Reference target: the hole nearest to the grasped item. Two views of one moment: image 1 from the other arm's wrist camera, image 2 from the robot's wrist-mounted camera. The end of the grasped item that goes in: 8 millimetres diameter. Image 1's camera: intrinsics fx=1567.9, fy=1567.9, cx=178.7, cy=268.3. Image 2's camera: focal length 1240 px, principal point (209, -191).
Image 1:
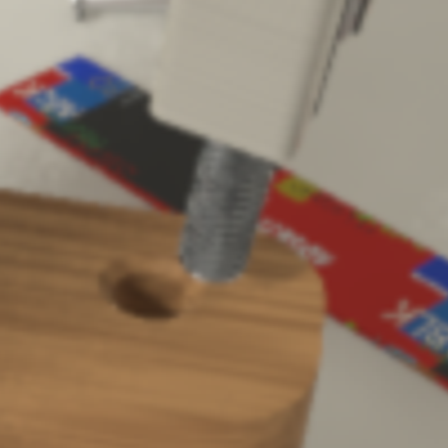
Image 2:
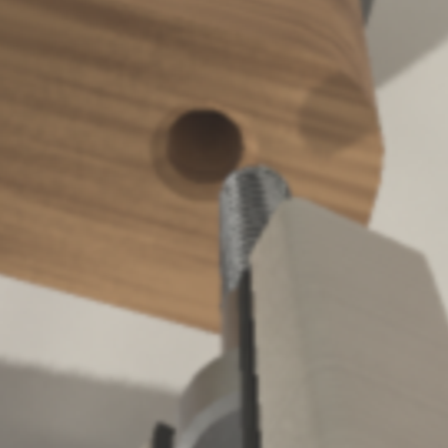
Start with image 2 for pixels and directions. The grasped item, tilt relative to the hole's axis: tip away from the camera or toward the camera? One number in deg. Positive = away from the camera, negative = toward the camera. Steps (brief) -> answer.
If it were straight, the grasped item would be seen about 25° from end-on
It's seen about 31° from end-on
Its tail end leans 31 - 25 = 6° away from the camera, so its tip points toward the camera
Final answer: -6
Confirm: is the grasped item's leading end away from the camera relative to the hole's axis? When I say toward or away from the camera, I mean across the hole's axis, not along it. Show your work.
Image 2: tip at (255, 196), hole at (203, 151)
Image 1: tip at (211, 261), hole at (151, 285)
Let g be the gap along the axis, d the offset away from image 2's camera, and s the offset to the right in image 2
s ≈ 6.3 mm
In image 2 it looks 3.5 mm out along the axis: 0.4 g + 0.91 d - 0.05 s = 3.5
In image 1 it looks 3.5 mm out along the axis: 0.78 g - 0.62 d + 0.04 s = 3.5
Solving: g = 5.6 mm, d = 1.8 mm
Final answer: Yes
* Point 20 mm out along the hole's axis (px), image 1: (167, 139)
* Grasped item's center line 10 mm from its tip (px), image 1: (229, 193)
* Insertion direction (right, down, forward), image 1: [-0.10, 0.78, 0.61]
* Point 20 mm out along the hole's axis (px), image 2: (188, 238)
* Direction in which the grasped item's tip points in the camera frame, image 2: [0.00, -0.23, 0.97]
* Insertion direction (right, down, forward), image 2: [0.07, -0.14, 0.99]
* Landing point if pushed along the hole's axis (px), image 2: (257, 174)
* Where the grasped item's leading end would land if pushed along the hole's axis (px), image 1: (206, 299)
